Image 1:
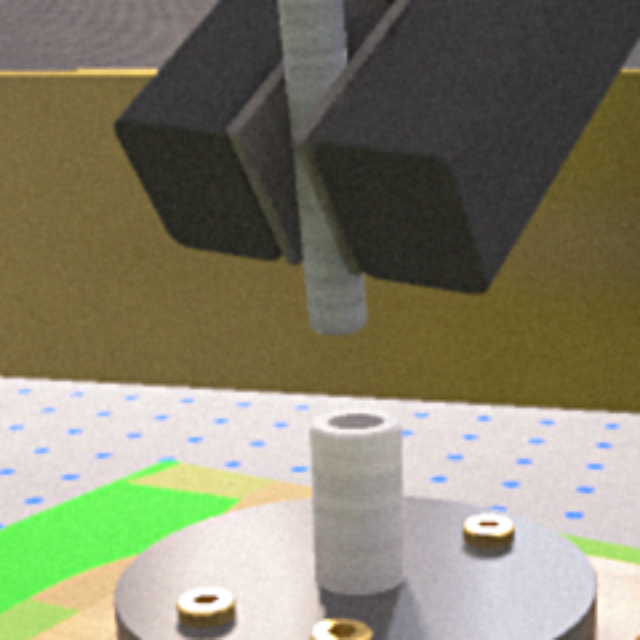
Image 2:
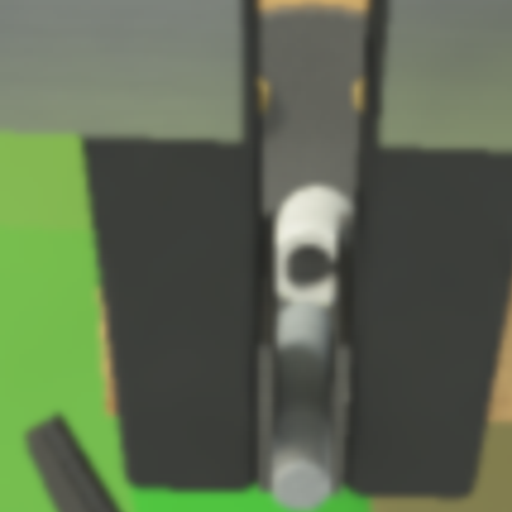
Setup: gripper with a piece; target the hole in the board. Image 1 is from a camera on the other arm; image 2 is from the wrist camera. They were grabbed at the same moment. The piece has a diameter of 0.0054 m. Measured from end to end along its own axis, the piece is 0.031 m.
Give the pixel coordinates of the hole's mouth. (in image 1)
[355, 421]

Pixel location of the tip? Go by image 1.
[338, 326]

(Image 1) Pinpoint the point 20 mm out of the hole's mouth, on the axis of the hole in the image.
[350, 217]

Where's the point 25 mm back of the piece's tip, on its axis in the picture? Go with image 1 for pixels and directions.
[315, 59]

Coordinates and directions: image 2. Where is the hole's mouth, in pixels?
[309, 268]

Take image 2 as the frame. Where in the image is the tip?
[304, 321]

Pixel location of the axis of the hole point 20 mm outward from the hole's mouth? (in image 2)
[298, 330]

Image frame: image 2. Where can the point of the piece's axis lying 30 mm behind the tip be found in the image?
[301, 481]

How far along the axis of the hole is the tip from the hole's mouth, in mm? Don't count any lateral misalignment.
10.0 mm

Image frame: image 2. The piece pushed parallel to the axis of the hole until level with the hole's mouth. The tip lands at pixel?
[309, 291]

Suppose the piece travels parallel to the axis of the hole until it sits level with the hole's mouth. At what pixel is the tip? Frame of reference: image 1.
[341, 428]

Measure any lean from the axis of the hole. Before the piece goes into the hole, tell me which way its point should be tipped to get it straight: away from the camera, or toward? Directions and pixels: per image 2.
Away

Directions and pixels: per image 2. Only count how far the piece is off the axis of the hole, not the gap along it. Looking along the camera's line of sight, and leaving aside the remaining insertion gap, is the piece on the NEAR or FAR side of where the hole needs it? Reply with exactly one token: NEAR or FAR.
FAR

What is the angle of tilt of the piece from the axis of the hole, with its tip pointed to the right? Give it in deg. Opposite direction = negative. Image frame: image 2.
-5

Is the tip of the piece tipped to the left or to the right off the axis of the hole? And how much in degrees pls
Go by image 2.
left, 5°

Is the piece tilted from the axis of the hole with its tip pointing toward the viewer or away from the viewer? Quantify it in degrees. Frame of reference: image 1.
away, 10°

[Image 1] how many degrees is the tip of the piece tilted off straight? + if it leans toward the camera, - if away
-10°

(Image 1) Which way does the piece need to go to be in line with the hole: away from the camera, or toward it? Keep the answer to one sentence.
It needs to go away from the camera.

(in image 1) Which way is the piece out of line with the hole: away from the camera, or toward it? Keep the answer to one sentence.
It is out of line toward the camera.
